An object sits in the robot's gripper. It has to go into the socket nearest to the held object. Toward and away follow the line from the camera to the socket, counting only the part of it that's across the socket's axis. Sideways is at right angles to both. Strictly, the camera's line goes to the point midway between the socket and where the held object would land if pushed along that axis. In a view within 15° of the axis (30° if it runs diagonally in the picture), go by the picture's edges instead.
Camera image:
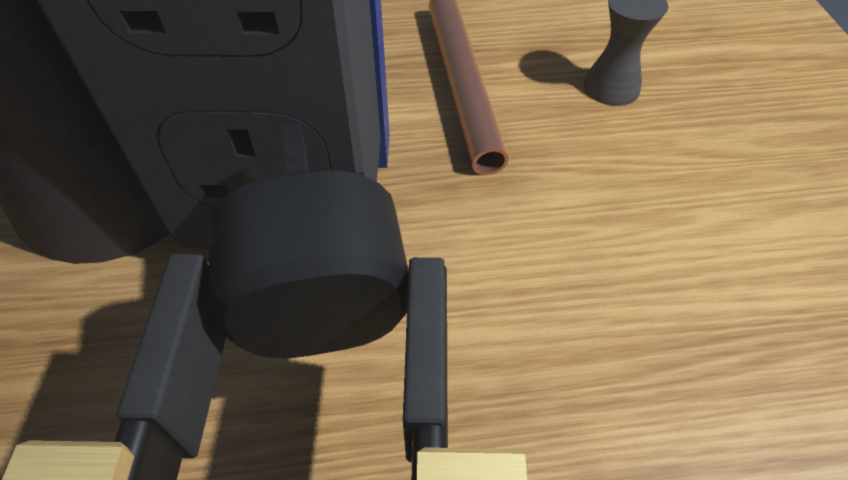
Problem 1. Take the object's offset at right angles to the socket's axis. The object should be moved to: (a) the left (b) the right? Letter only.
a
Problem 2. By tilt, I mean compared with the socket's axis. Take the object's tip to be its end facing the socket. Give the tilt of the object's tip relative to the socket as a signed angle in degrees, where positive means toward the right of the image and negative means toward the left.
-12°
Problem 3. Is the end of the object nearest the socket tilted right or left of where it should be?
left
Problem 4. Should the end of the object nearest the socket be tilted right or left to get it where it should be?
right
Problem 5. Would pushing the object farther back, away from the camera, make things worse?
No
